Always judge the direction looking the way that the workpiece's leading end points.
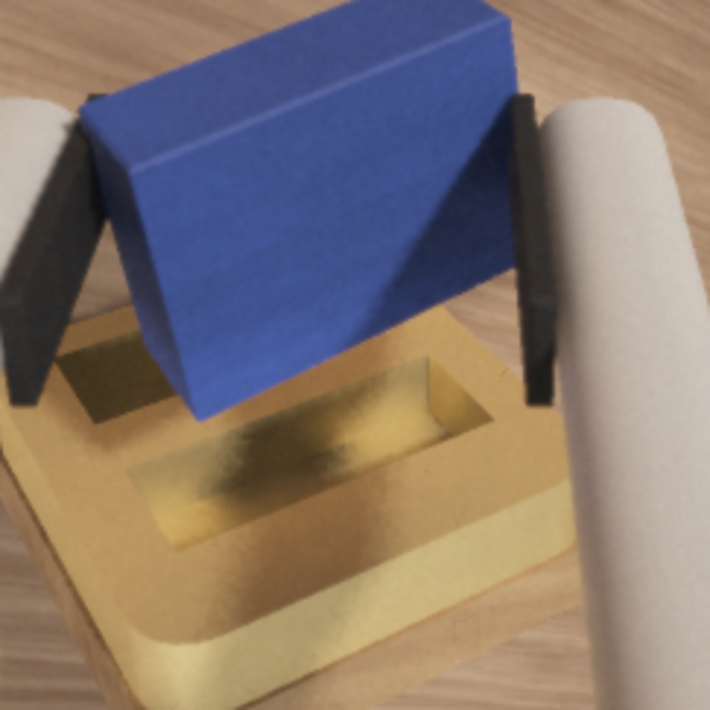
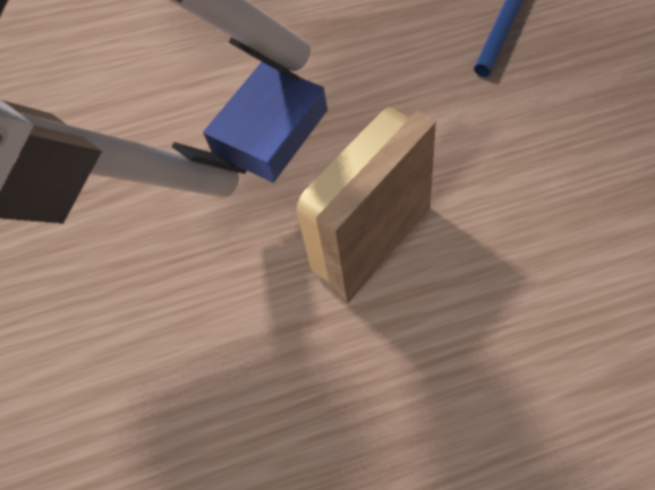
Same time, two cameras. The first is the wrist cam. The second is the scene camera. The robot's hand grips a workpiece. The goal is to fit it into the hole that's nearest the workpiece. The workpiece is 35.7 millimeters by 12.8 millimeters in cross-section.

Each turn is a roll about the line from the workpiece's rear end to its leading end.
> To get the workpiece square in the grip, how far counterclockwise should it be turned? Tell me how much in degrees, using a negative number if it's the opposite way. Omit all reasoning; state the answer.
-31
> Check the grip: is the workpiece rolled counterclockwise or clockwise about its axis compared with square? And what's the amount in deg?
Counterclockwise, 31°
